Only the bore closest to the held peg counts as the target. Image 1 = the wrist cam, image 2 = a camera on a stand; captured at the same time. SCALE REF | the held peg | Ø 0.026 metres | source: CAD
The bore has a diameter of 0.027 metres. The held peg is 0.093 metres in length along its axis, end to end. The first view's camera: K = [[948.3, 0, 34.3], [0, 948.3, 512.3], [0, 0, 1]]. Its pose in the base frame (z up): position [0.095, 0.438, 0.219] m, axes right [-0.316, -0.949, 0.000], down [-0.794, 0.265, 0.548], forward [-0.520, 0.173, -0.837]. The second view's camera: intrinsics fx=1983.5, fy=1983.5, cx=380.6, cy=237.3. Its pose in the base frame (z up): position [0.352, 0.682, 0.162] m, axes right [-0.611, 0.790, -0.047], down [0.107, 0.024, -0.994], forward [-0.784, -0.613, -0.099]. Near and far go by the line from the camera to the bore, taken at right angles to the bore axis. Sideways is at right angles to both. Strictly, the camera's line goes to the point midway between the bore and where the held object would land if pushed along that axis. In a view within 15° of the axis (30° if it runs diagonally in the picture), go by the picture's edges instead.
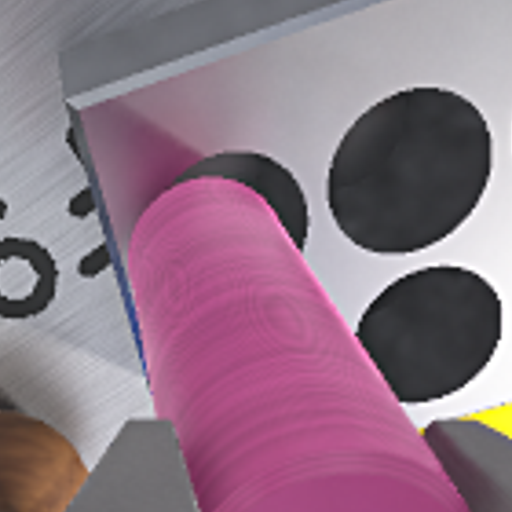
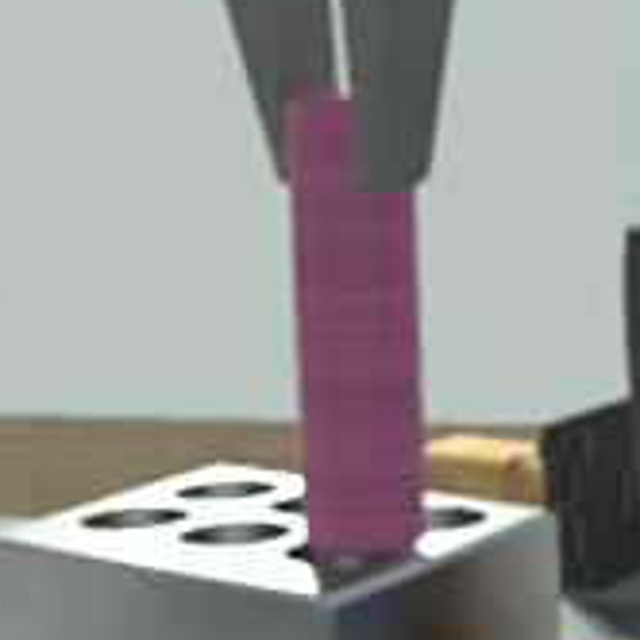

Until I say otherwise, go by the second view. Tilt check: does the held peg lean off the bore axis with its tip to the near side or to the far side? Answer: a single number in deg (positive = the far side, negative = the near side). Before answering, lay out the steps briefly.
If it were straight, the held peg would be seen about 76° from end-on
It's seen about 75° from end-on
Its tail end leans 76 - 75 = 1° to the near side, so its tip points to the far side
So: +1

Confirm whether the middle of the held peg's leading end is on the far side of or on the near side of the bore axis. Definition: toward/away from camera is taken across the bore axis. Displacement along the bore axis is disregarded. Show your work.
The second view: tip at x=365, y=541, bore at x=342, y=550
The first view: tip at x=203, y=252, bore at x=229, y=232
Let g be the gap along the axis, d the offset away from the second view's camera, and s the offset to the right in the second view
s ≈ 4.8 mm
In the second view it looks 1.5 mm out along the axis: 0.97 g + 0.25 d = 1.5
In the first view it looks 0.5 mm out along the axis: 0.34 g + 0.86 d + 0.37 s = 0.5
Solving: g = 2.1 mm, d = -2.3 mm
So: near side

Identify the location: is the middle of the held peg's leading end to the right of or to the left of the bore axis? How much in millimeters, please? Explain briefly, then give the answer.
Tip at x=365, y=541, bore at x=342, y=550
Gap along the axis ≈ 2.2 mm
Pushed straight in, it lands at x=365, y=551
Its miss has a component of 22.9 px right
Scale that way ≈ 4.77 px/mm
Offset = 22.9 / 4.77 = 4.8 mm
So: right, 4.8 mm
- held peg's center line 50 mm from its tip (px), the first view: x=252, y=377
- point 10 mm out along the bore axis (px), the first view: x=239, y=251
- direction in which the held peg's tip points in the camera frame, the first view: [0.02, -0.55, 0.84]
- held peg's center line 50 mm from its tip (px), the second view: x=357, y=305
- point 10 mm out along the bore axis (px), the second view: x=340, y=503
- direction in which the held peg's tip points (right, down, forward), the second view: [0.03, 0.99, 0.12]
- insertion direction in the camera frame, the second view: [0.05, 0.99, 0.10]
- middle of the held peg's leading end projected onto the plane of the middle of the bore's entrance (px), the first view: x=201, y=248

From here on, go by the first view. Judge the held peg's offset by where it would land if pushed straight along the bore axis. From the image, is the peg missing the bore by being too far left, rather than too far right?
Yes
